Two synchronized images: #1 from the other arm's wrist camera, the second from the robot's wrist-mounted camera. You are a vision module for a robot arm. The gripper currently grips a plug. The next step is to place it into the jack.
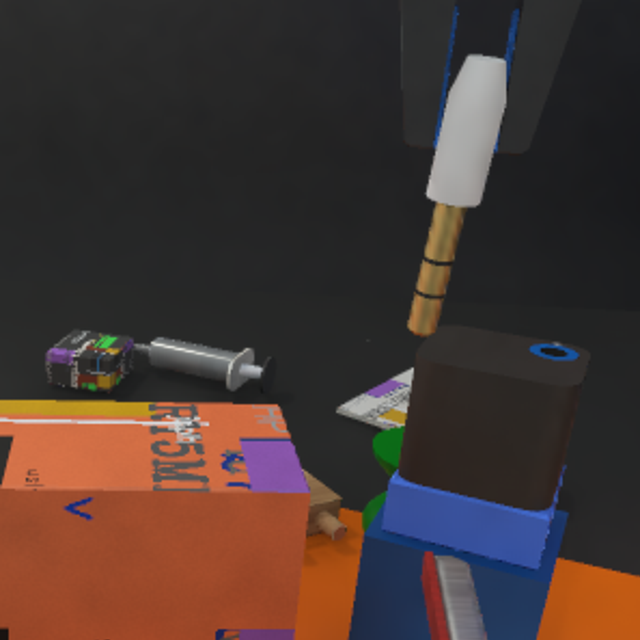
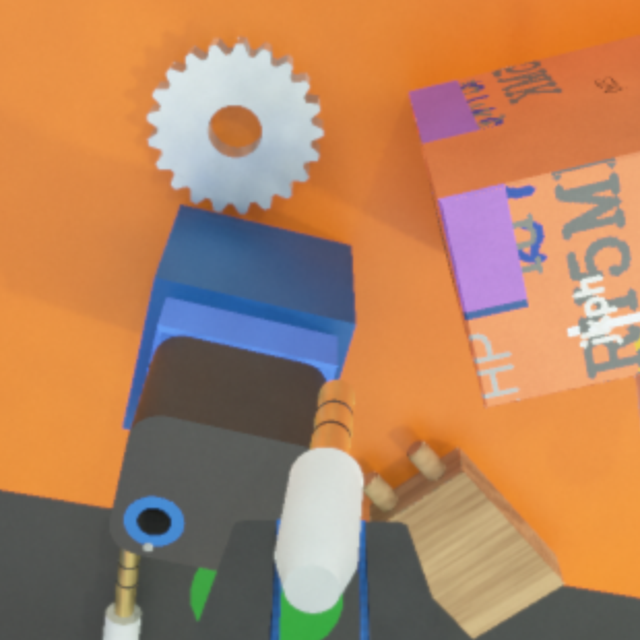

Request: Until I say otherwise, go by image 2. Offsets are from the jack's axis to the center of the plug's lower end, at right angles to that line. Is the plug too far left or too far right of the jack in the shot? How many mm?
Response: Right, 31.2 mm
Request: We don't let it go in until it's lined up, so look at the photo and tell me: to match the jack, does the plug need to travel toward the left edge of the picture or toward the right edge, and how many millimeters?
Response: Toward the left edge, 31.2 mm
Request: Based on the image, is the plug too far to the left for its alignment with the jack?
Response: No
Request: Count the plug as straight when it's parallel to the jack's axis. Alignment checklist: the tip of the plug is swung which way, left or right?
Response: right
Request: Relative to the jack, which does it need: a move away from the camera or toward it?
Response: away
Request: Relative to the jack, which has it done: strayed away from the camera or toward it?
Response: toward
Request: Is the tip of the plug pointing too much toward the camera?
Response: No
